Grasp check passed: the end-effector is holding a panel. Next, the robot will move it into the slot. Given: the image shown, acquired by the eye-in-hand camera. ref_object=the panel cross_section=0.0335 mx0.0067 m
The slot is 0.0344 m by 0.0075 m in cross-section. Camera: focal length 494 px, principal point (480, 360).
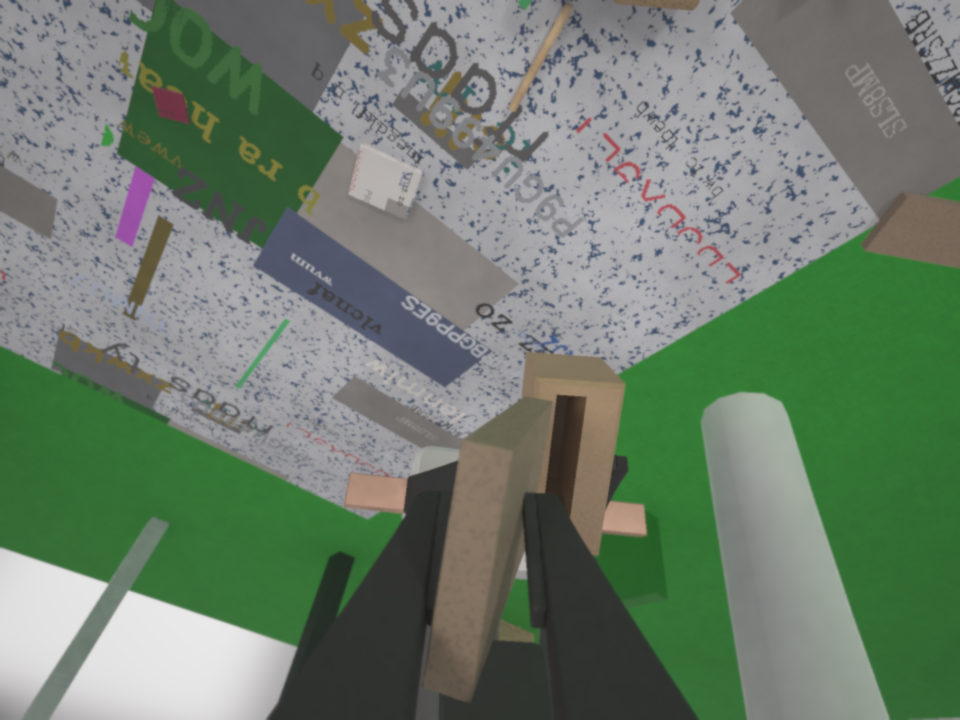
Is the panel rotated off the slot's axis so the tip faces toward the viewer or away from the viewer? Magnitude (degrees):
away, 16.4°
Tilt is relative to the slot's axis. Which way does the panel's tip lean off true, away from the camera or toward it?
Away
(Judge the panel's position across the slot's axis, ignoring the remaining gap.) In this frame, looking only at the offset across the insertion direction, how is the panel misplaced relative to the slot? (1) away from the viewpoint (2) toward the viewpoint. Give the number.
2
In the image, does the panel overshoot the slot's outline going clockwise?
Yes.
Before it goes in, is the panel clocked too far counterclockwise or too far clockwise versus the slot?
clockwise
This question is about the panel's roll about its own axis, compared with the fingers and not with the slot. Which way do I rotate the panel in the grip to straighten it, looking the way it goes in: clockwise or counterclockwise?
counterclockwise
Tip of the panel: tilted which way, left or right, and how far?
9.2° to the right
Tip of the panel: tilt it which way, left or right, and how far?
9.2° to the left
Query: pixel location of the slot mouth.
(563, 459)
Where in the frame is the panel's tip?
(527, 467)
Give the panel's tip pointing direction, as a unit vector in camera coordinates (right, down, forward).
[0.23, -0.03, 0.97]
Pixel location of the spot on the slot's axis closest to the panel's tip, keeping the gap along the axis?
(568, 473)
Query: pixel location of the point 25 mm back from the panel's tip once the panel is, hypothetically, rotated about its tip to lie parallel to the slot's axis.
(539, 528)
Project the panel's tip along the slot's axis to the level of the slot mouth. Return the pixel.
(524, 453)
